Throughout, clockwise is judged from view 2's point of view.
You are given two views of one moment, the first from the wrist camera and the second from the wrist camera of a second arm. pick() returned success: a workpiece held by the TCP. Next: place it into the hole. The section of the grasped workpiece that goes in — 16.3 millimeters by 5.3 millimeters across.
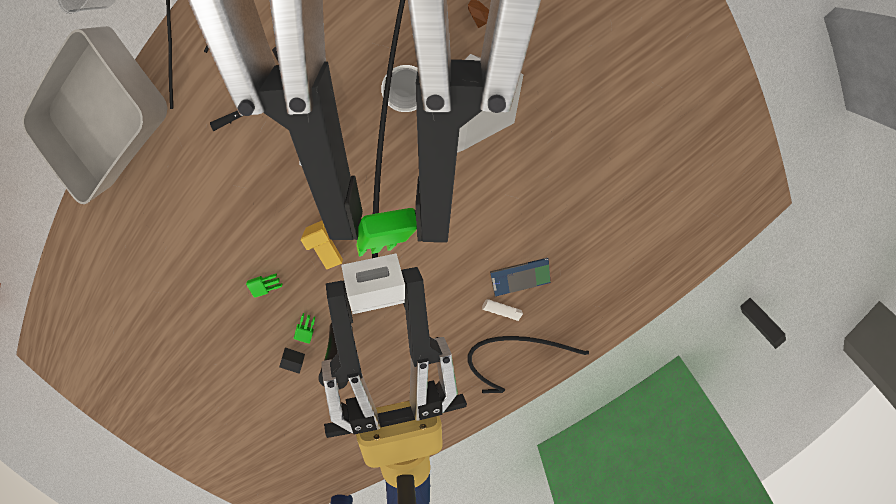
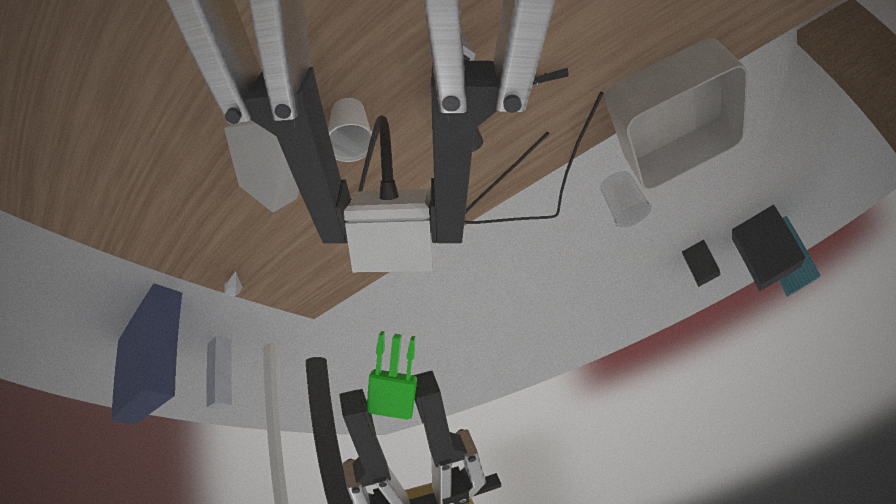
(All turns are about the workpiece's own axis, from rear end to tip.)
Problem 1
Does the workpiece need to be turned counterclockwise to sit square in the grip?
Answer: yes

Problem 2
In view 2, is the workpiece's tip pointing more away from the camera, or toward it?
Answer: toward
